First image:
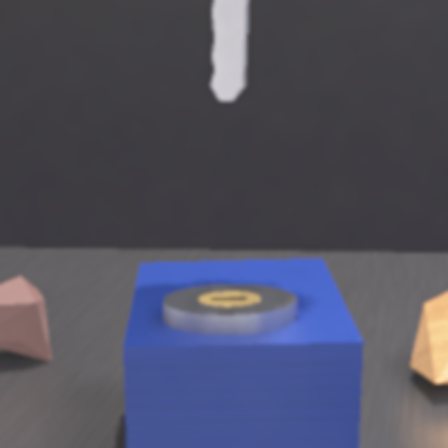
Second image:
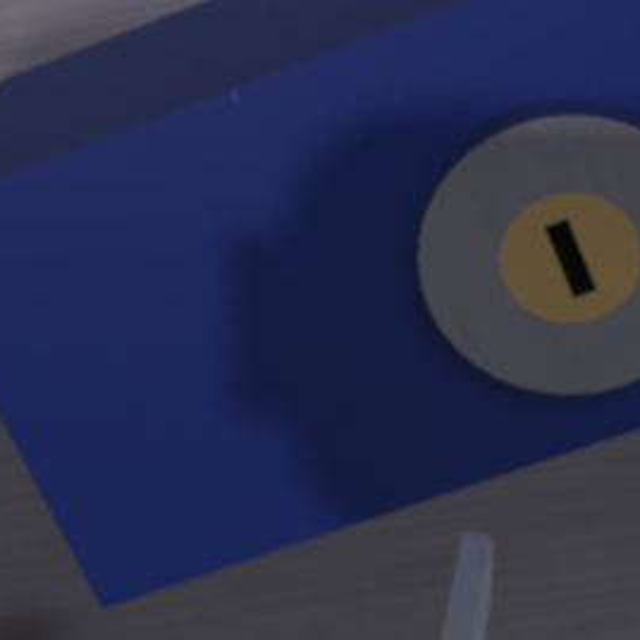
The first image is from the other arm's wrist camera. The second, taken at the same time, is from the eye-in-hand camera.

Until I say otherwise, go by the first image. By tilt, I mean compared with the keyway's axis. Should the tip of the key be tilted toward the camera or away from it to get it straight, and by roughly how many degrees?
Away from the camera, 7°
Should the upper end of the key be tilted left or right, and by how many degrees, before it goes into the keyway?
Left, 2 degrees
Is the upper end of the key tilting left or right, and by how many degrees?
Right, 2 degrees
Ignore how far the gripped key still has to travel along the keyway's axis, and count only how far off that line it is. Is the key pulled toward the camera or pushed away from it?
pushed
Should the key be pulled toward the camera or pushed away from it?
pulled
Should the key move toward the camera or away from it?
toward
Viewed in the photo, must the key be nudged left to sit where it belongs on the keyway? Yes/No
No
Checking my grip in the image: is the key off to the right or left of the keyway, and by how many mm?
Left, 1 mm
